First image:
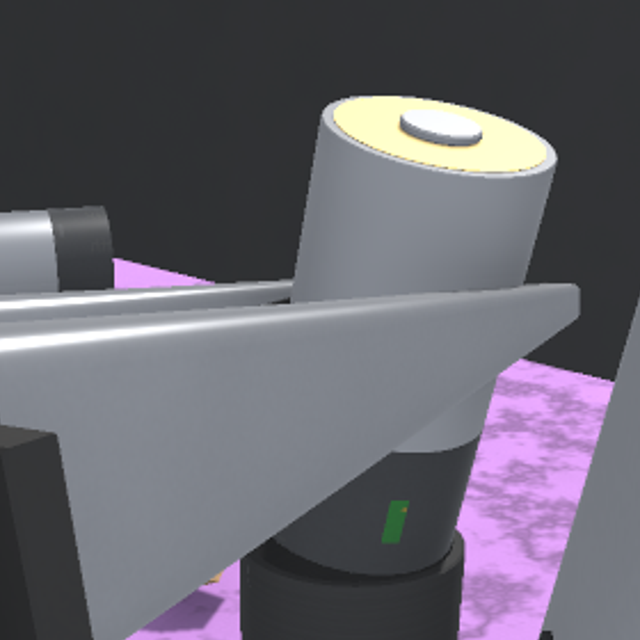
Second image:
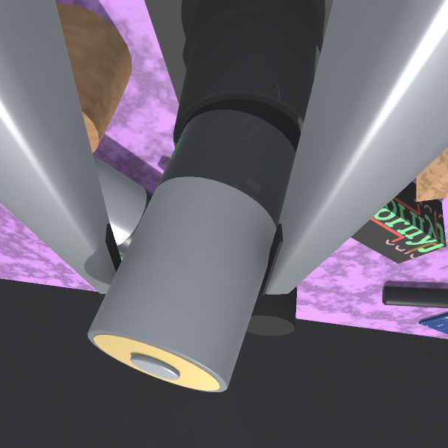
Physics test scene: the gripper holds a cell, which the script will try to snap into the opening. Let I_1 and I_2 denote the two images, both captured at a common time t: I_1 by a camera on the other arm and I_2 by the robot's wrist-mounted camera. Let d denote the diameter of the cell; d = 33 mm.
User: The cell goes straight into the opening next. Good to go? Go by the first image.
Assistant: Not yet. Swing the cell's tail end 9° left and 7° away from the camera, pivoting on its leading end. Then guide it straight in.
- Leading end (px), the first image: (353, 521)
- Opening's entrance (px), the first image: (352, 540)
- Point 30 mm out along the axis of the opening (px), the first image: (358, 358)
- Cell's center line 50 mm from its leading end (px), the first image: (421, 214)
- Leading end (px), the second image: (238, 156)
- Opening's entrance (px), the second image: (240, 147)
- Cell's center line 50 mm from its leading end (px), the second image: (173, 320)
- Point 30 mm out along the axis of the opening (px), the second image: (229, 241)
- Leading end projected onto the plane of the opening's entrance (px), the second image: (240, 147)
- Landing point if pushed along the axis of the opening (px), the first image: (353, 540)

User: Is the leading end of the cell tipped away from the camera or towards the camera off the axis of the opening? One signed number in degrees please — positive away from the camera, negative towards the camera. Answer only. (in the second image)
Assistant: -1

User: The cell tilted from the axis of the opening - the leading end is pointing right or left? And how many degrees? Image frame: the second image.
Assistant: Right, 12°

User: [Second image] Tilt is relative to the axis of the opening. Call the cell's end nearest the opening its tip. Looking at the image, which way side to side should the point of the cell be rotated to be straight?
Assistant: Left
